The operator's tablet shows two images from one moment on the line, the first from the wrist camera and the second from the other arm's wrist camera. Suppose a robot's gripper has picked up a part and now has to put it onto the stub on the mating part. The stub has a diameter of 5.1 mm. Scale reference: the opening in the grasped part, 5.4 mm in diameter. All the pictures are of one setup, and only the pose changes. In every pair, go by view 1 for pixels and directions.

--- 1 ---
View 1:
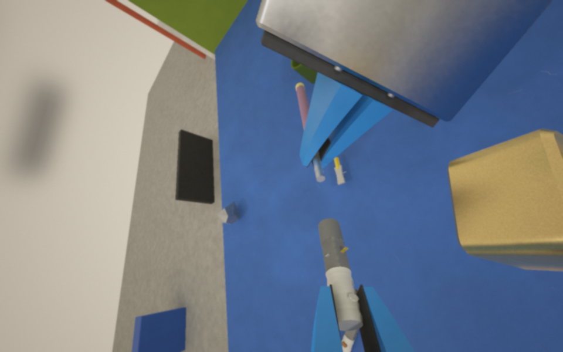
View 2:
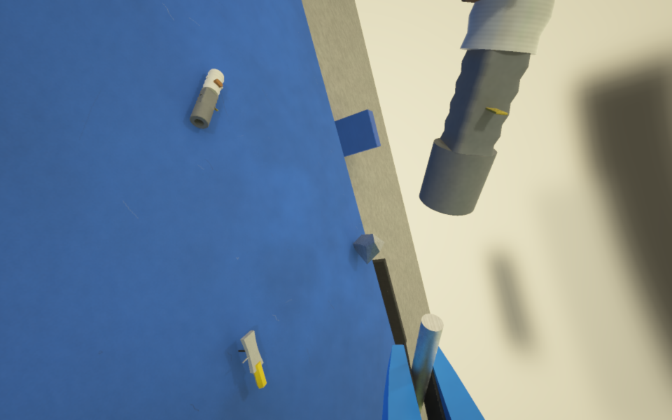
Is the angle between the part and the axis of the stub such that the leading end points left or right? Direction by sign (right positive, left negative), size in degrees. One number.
0.7
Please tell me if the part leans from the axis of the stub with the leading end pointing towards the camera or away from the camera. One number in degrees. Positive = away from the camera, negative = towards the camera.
6.4

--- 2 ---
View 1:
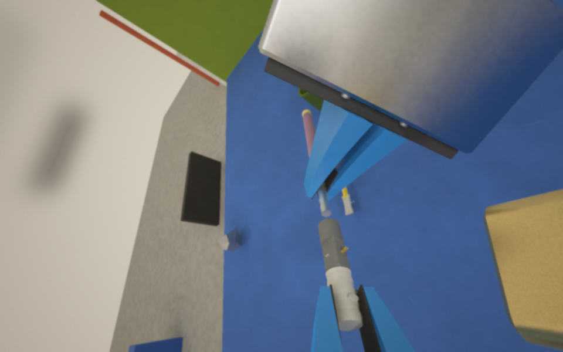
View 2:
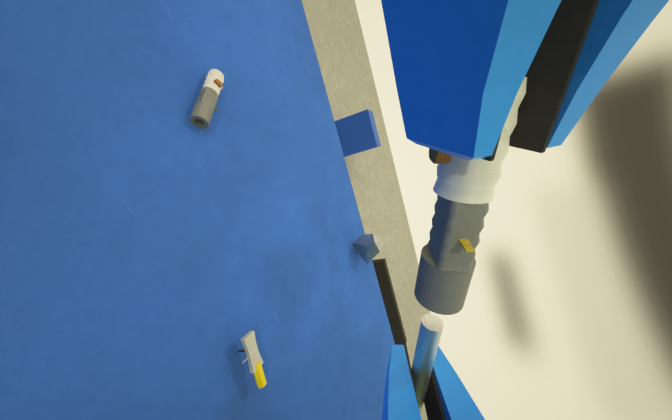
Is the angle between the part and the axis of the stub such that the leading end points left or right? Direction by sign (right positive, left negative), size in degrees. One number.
0.0
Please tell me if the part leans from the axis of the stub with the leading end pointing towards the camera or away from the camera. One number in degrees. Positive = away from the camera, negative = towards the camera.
0.0
